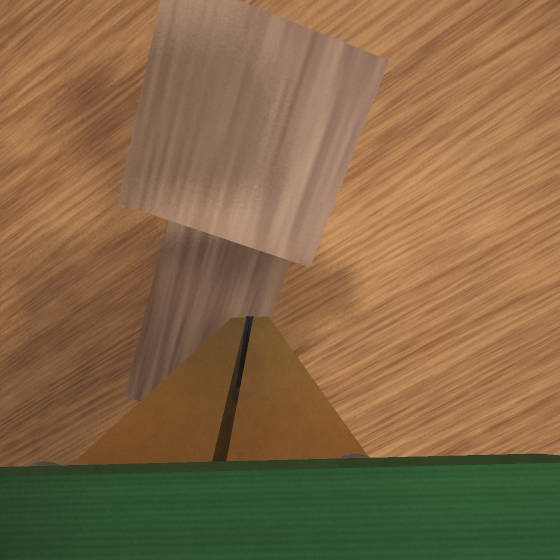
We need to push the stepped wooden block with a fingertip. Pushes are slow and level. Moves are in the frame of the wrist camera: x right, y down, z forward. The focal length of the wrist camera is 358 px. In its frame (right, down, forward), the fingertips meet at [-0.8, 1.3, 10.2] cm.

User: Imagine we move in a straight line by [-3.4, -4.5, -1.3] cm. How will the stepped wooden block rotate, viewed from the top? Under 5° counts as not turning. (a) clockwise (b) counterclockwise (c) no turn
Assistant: a
